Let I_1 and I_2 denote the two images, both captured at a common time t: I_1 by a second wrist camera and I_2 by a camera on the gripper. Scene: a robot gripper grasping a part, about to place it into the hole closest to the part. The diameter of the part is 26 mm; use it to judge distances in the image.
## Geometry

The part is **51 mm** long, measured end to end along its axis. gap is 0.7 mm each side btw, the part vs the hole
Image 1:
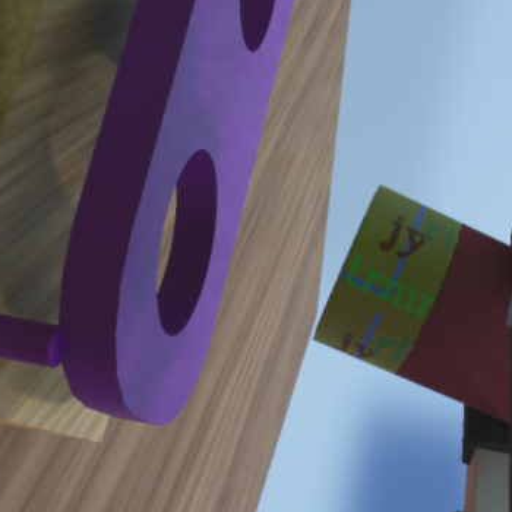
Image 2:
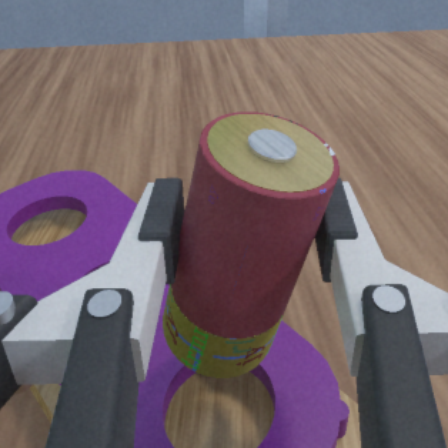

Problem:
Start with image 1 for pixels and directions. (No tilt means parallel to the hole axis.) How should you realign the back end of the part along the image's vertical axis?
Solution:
Tilt it up
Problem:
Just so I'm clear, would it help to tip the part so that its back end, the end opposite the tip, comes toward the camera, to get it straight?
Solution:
Yes
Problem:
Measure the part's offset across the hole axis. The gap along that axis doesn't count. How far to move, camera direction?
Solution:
4 mm toward the camera.
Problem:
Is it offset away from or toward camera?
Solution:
Away
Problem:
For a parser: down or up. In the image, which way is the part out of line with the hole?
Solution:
up
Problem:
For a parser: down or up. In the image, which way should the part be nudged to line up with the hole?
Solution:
down
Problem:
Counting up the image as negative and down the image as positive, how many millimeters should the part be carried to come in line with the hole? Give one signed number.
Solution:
+2 mm
